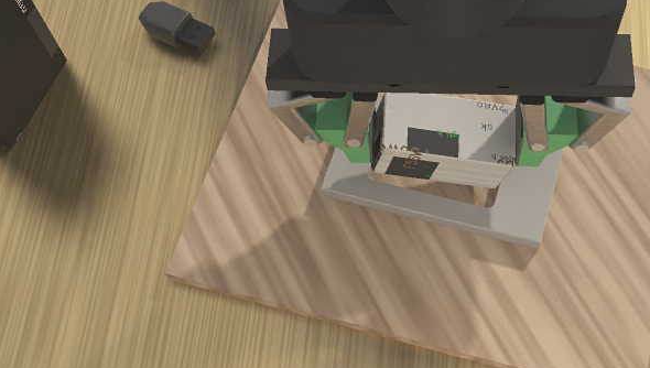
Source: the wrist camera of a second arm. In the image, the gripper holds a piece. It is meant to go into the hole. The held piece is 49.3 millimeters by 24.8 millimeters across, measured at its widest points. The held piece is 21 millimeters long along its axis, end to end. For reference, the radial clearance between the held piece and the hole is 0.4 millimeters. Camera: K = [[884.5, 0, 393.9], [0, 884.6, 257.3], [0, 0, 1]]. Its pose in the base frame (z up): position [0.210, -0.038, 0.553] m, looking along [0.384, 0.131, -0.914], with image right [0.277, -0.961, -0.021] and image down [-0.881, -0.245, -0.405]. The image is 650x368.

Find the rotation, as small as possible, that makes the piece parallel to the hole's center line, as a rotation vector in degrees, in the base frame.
[-15, 1, 0]

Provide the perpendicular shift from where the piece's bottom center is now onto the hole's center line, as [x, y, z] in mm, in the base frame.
[-1.3, -1.0, 0.0]

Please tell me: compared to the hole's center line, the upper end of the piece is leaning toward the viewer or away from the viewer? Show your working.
Bottom at (436, 151)
20 mm back along its center line: (450, 127)
If it were straight, that would be at (437, 122)
The difference has a component of 3.3 px toward the viewer
At about 2.38 px/mm, that's 3.3 / 2.38 = 1.4 mm
Its upper end leans asin(1.4 / 20) = 4° that way, so its bottom points away from the viewer
Answer: Toward

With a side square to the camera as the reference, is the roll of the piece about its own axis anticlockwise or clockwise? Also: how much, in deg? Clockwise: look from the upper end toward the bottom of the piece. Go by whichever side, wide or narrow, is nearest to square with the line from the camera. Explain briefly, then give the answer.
Across its bottom, its midline runs from (373, 142) to (496, 159)
Square to the camera, that would run from (381, 117) to (490, 184)
So it's rolled about 27° anticlockwise
Answer: 27° anticlockwise

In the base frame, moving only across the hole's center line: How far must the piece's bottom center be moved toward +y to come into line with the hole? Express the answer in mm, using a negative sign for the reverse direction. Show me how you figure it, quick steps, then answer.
Move to the right ≈ 0.7 mm, along [0.22, -0.98, 0.00]
Move away from the viewer ≈ -1.5 mm, along [0.98, 0.22, 0.00]
y: 0.7 × -0.98 + -1.5 × 0.22 = -1.0 mm
Answer: -1.0

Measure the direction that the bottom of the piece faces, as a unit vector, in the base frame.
[0.01, 0.25, -0.97]

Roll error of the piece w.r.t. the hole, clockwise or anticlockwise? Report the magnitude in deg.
14° anticlockwise

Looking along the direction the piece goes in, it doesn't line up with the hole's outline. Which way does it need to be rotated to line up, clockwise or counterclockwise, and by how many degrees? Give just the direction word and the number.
clockwise 14

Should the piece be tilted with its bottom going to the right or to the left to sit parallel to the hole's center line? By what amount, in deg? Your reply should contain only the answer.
14° right

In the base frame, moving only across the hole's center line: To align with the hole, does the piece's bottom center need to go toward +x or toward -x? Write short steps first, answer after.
Move to the right ≈ 0.7 mm, along [0.22, -0.98, 0.00]
Move away from the viewer ≈ -1.5 mm, along [0.98, 0.22, 0.00]
x: 0.7 × 0.22 + -1.5 × 0.98 = -1.3 mm
Answer: -x

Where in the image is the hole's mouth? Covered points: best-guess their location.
(437, 165)

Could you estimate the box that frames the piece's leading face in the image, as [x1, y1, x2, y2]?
[372, 114, 497, 188]

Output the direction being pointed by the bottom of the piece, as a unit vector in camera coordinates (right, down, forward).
[-0.22, 0.32, 0.92]

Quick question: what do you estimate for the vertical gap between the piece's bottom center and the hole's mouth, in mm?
7.9

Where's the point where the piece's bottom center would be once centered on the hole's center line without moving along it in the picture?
(437, 154)
